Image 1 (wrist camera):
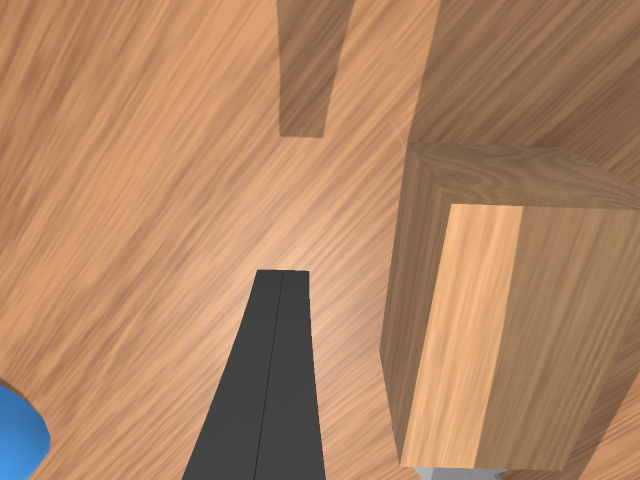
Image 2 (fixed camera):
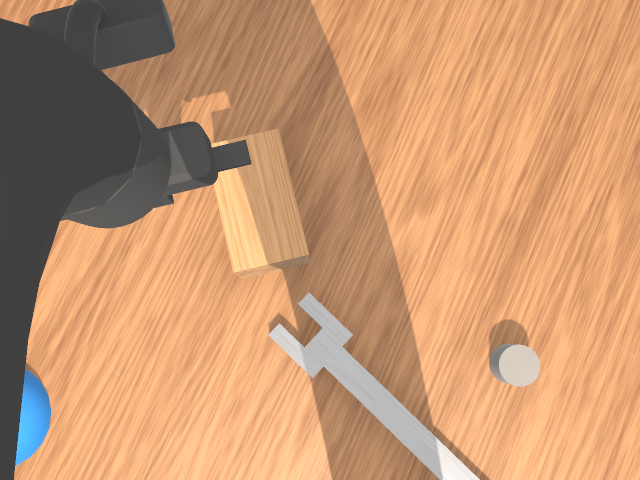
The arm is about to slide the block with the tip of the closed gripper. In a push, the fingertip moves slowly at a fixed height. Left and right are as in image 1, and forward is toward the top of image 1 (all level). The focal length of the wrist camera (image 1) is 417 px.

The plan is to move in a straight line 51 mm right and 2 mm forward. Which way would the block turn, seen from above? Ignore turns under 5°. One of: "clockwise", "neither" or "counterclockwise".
clockwise
